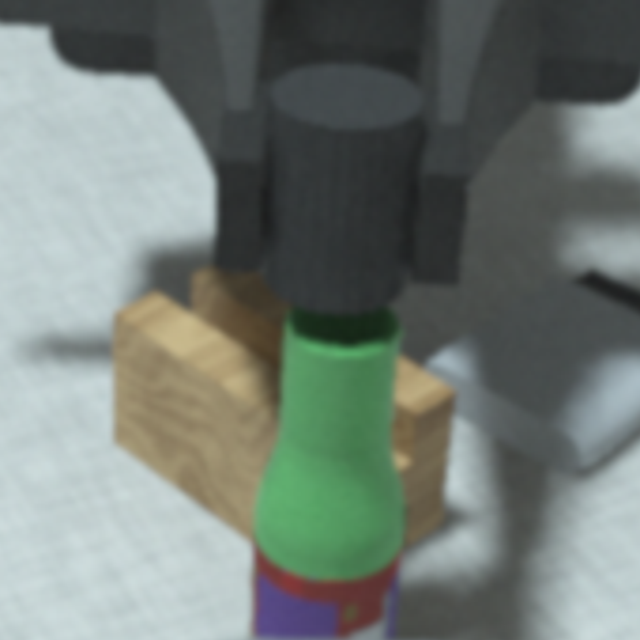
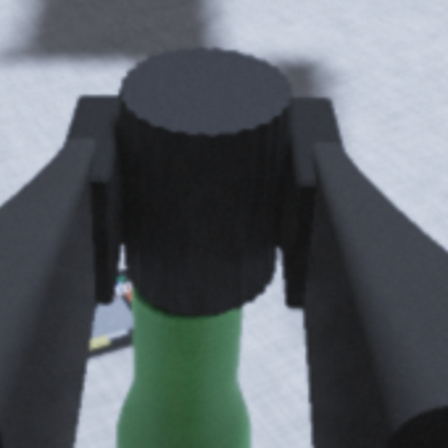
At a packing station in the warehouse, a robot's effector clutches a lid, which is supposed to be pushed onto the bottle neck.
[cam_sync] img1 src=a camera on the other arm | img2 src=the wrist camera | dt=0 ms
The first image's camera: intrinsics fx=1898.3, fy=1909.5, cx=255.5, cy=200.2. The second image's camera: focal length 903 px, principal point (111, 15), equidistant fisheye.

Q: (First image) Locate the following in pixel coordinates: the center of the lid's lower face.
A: (335, 275)
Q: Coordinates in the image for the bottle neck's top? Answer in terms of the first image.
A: (343, 320)
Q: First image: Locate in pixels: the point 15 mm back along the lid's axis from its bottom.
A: (341, 179)
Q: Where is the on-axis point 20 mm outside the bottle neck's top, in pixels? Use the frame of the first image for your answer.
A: (352, 195)
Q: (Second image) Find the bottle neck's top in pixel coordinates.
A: (188, 281)
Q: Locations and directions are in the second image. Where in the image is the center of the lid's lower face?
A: (200, 262)
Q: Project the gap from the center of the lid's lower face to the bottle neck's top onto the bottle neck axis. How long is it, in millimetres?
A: 5.5 mm
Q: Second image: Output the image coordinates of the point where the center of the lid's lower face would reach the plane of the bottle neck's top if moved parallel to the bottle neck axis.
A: (199, 293)
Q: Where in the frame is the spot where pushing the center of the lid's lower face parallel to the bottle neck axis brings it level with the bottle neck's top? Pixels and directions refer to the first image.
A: (333, 309)
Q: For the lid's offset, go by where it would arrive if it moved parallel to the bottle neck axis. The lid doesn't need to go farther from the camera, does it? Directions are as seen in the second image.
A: Yes, it does.
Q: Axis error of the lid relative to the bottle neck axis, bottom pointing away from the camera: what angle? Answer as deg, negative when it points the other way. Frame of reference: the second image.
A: +3
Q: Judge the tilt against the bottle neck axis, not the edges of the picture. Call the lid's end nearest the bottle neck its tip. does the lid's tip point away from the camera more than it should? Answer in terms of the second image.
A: yes
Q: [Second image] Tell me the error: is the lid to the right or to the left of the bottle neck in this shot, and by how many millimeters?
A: To the right, 1.5 millimeters
